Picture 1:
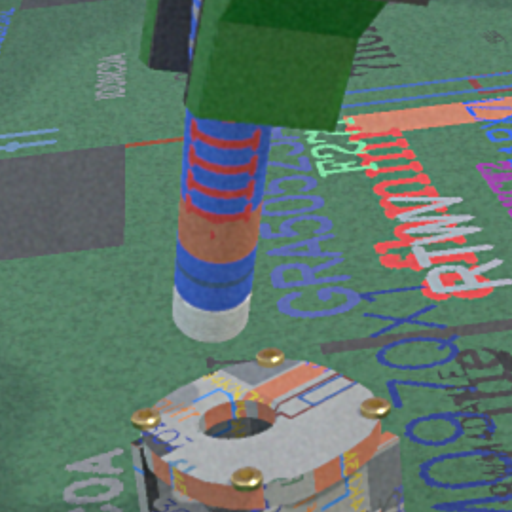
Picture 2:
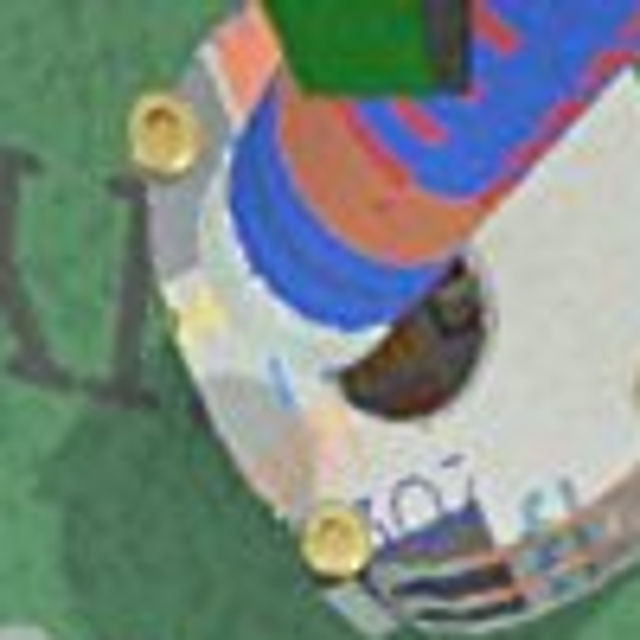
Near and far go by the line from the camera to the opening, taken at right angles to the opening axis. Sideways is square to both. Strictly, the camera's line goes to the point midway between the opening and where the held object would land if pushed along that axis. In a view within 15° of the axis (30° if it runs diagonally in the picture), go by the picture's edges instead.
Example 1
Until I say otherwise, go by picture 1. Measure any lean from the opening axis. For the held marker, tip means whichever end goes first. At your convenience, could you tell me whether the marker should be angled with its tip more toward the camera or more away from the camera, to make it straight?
Toward

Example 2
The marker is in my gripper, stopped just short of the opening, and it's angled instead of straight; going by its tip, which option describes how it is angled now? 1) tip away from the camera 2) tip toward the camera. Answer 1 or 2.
1

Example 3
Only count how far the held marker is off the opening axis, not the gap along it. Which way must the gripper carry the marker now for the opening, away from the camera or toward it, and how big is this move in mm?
Toward the camera, 3.5 mm.

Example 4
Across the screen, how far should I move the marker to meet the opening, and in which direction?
2.8 mm to the right

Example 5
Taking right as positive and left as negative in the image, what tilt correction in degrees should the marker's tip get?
8°

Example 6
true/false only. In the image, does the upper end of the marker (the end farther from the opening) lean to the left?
false

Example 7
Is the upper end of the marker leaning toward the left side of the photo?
No
